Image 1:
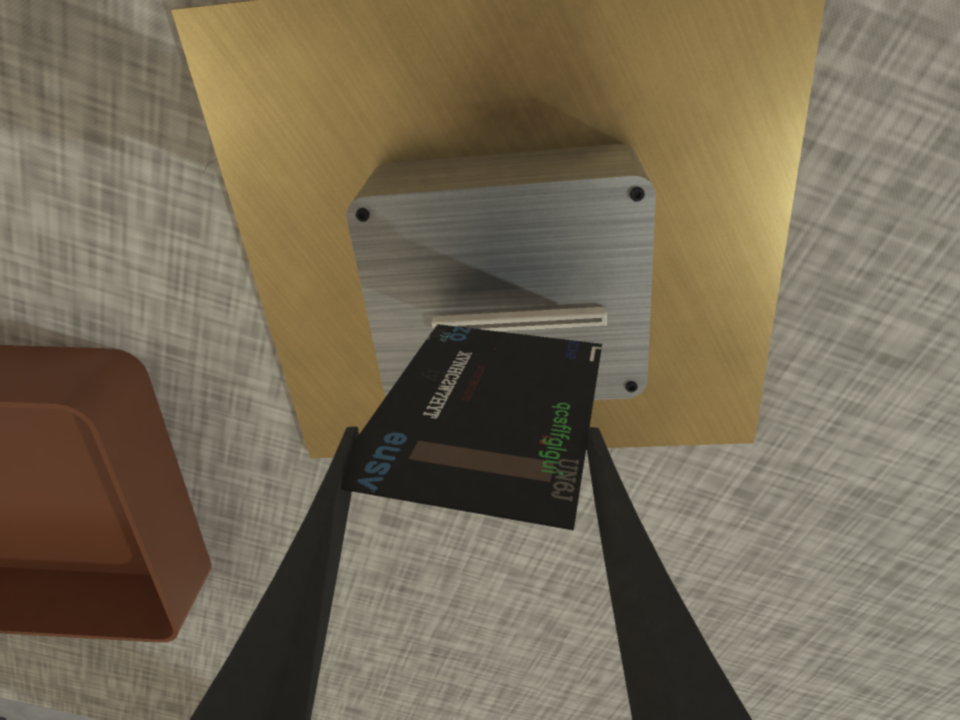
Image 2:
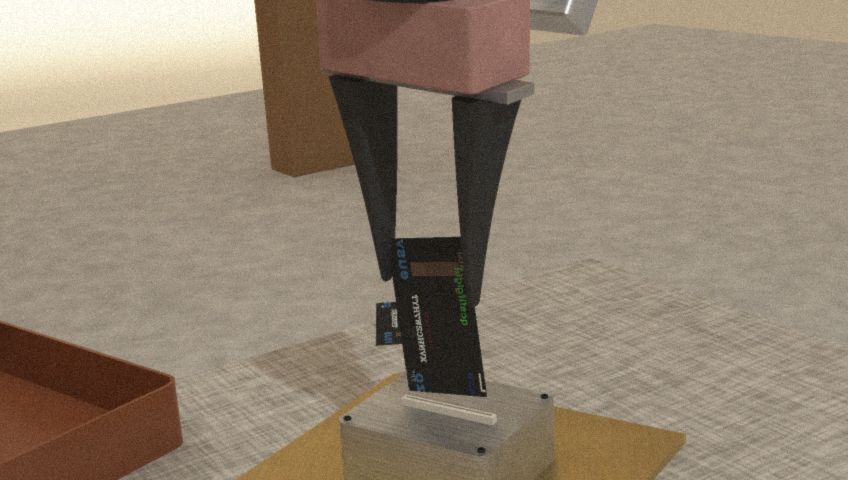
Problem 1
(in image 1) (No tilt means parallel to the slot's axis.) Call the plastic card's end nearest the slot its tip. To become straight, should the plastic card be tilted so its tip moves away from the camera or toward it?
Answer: It should be tilted so its tip moves toward the camera.
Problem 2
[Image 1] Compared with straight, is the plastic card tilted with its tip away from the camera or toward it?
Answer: It's tilted with its tip away from the camera.
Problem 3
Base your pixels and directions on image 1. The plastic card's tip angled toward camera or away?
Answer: away
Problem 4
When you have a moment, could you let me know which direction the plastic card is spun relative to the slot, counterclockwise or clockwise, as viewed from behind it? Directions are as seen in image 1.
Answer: Clockwise
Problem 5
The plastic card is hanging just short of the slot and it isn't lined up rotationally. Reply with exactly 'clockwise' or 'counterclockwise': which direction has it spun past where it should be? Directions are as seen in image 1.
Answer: clockwise
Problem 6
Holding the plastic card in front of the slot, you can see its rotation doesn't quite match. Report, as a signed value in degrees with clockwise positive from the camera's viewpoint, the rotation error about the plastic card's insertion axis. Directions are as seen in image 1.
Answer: +6 degrees
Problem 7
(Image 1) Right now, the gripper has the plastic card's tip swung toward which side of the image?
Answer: Right
